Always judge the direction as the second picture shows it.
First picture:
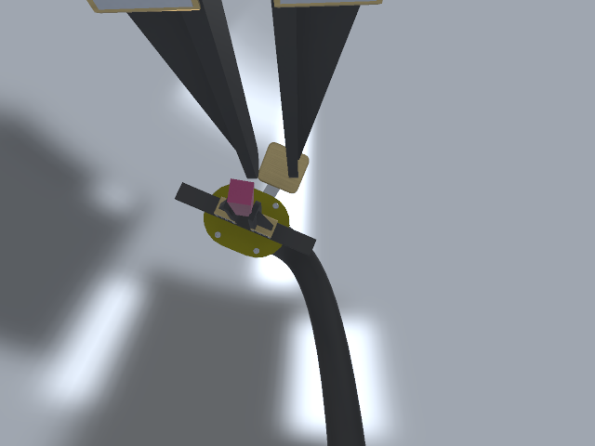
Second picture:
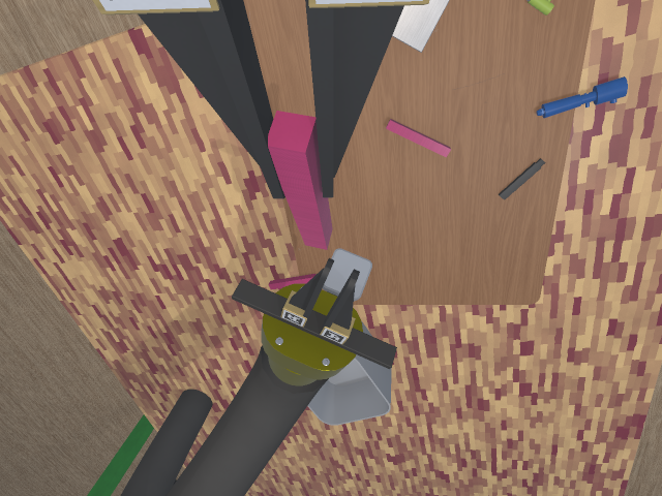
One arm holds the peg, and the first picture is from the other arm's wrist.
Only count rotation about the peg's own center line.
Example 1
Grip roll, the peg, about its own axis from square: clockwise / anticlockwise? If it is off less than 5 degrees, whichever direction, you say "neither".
Clockwise
